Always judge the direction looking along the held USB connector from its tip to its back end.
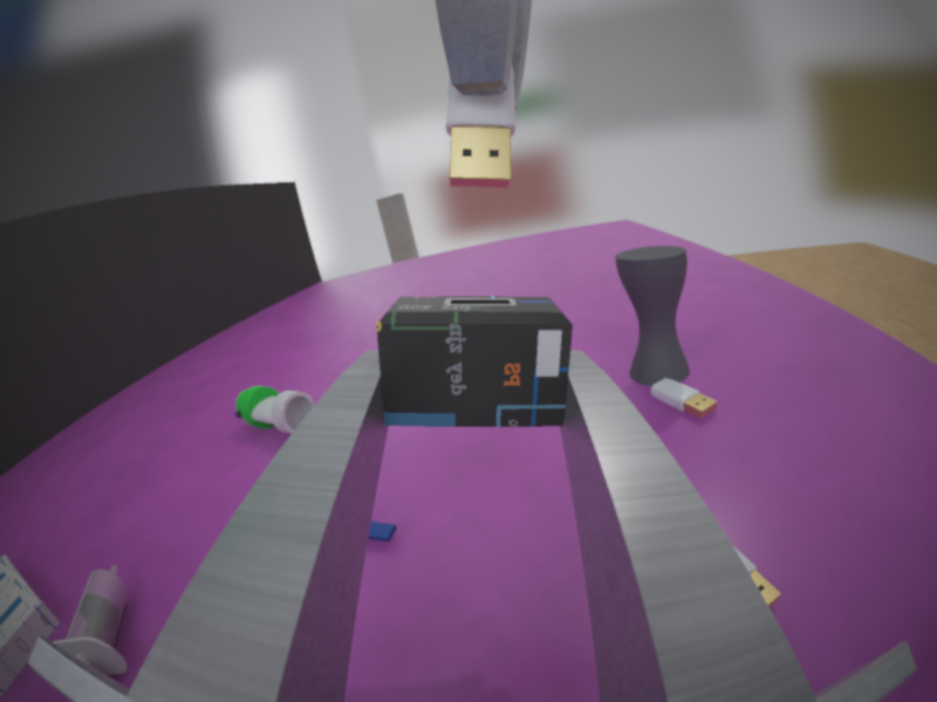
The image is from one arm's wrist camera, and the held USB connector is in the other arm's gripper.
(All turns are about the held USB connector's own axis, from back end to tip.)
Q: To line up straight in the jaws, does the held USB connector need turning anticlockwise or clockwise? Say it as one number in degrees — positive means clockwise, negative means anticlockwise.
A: -14.0
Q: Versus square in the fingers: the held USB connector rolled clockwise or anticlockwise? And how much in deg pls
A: Clockwise, 14.0°
